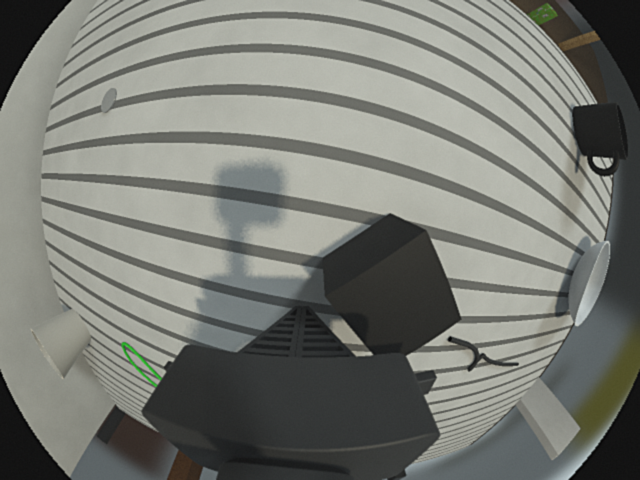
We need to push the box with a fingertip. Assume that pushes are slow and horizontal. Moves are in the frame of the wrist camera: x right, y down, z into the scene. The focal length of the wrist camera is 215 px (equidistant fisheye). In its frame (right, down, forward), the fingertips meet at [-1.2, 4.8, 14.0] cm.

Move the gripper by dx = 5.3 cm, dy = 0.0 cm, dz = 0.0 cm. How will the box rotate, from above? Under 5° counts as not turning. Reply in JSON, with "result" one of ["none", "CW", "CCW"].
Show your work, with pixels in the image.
The push goes from [302, 311] to [379, 308].
In the image, it goes mostly right.
The center of mass is at [390, 288]. Projected to the push's height, it's at [383, 277].
The push's line passes below the center of mass.
Pushing right, below the center of mass, turns it counterclockwise.
Answer: {"result": "CCW"}
